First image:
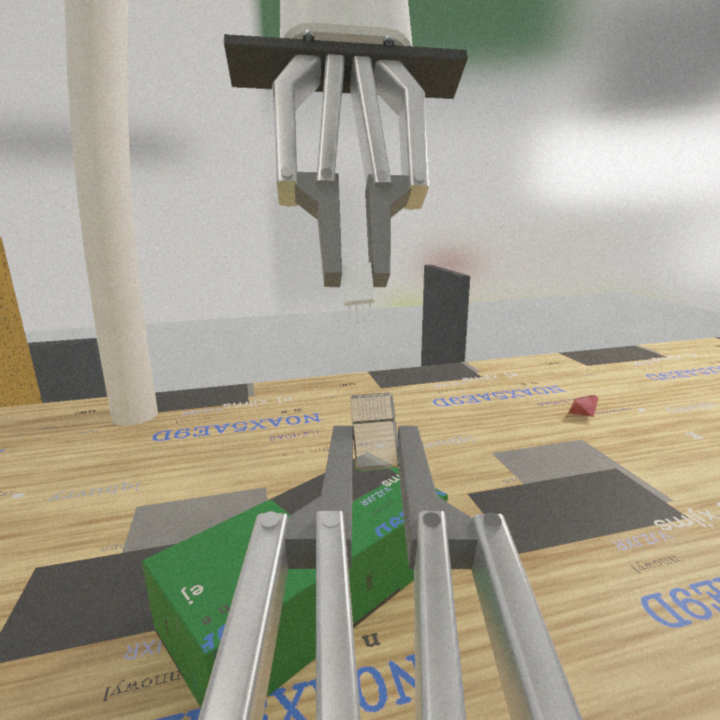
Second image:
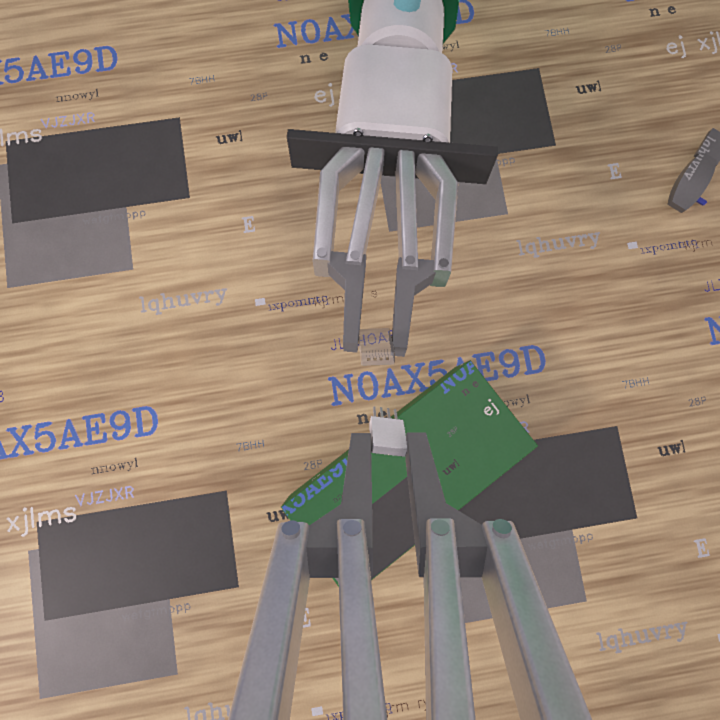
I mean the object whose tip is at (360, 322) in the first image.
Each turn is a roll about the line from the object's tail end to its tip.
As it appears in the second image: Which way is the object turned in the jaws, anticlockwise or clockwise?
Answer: clockwise
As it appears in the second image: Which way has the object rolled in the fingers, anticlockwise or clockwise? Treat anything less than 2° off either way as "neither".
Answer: clockwise
